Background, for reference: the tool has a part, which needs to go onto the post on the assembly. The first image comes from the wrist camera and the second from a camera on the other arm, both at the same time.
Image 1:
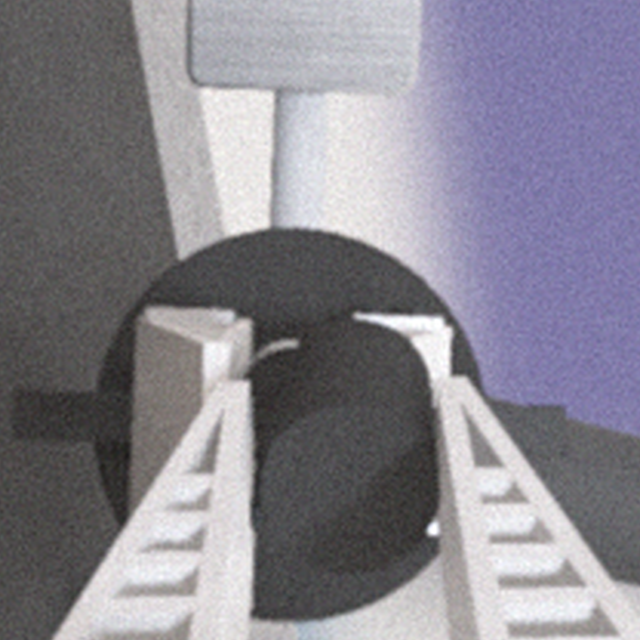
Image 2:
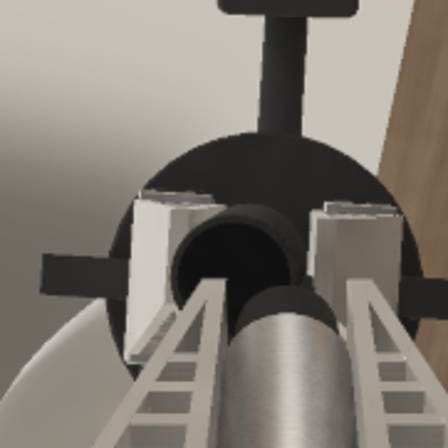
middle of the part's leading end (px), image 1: [356, 391]
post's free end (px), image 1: [292, 398]
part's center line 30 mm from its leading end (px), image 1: [351, 478]
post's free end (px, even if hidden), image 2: [287, 306]
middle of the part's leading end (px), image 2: [233, 278]
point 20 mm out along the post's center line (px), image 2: [287, 248]
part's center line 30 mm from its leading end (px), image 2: [248, 260]
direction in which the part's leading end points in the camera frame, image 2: [-0.04, 0.11, -0.99]
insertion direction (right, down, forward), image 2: [0.00, 0.45, -0.89]
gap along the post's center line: 7.4 mm
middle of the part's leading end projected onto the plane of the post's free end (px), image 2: [232, 301]
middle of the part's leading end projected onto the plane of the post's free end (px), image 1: [354, 393]
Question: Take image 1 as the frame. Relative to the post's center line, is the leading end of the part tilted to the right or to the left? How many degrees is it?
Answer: right, 3.2°
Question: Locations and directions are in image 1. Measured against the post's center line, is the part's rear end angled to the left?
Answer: yes
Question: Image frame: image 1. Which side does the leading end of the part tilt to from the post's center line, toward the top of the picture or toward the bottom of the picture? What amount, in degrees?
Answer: up, 20.5°
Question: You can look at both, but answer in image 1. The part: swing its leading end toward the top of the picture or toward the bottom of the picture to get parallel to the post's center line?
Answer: down
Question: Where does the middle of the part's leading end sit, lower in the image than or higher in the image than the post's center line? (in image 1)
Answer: higher
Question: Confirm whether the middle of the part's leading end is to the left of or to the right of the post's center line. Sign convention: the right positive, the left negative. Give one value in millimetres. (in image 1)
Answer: +8.0
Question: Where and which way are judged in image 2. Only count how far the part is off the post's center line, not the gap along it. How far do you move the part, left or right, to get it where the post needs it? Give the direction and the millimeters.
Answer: 8.0 mm right
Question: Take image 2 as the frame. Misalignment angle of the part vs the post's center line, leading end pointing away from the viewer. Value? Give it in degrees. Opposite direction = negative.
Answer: -20.5
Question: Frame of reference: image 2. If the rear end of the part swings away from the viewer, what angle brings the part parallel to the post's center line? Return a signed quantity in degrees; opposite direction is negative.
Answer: -20.5
